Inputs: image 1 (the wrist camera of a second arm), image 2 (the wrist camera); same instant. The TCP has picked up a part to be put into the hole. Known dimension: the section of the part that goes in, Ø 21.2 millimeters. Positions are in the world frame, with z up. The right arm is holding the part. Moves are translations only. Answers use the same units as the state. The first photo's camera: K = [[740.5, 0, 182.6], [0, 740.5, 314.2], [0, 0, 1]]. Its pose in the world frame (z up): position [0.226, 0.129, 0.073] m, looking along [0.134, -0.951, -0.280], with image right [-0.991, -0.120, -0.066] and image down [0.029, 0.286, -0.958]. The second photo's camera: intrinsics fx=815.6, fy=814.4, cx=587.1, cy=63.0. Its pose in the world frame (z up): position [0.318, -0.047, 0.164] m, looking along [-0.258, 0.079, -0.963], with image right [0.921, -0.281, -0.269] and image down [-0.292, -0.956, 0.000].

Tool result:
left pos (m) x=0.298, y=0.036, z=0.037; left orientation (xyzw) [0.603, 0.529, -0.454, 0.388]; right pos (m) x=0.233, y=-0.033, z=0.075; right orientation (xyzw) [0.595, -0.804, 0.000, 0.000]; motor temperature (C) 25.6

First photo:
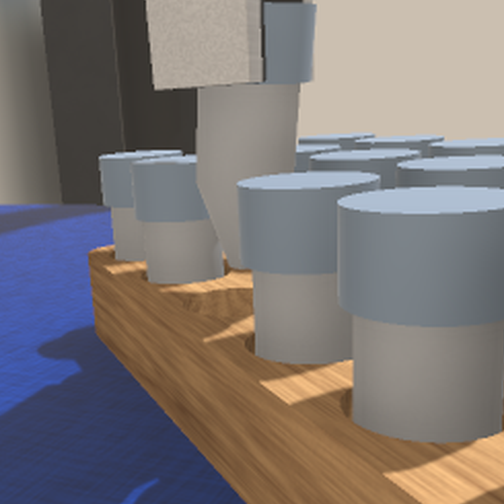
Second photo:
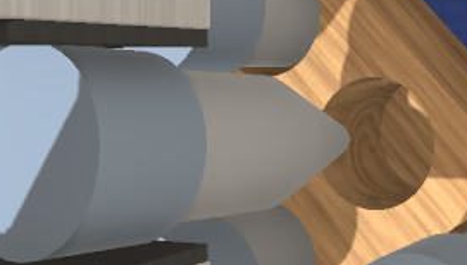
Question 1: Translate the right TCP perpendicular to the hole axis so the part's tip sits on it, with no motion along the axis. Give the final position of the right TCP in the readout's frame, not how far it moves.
x=0.234, y=-0.035, z=0.075
